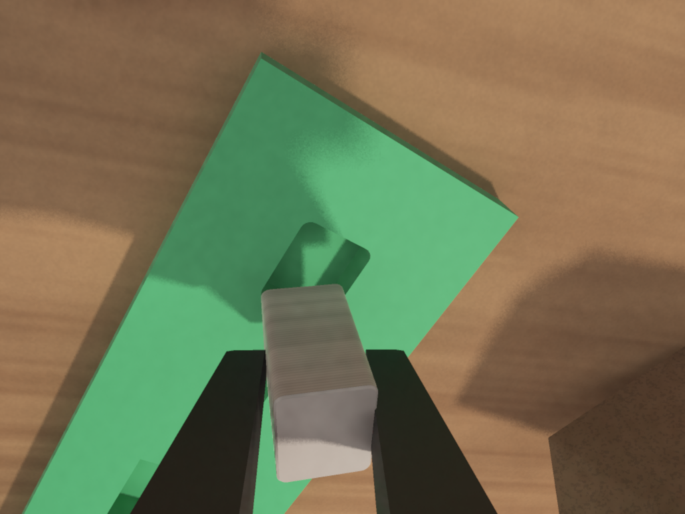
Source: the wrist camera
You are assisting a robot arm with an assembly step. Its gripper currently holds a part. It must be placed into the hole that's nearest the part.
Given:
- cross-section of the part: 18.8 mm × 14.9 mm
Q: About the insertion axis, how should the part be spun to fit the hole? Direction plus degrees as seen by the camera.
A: CW 31°
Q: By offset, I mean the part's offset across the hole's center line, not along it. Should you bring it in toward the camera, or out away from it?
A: In toward the camera
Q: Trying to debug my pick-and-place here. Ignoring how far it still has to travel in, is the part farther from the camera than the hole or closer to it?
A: Farther
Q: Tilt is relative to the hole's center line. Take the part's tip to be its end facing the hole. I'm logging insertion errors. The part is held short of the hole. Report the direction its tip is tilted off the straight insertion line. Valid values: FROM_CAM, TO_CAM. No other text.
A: TO_CAM
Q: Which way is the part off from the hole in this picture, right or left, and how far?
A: Left, 4 mm
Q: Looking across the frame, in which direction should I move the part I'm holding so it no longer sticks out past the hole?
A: To the right.
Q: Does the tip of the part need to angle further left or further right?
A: Further right
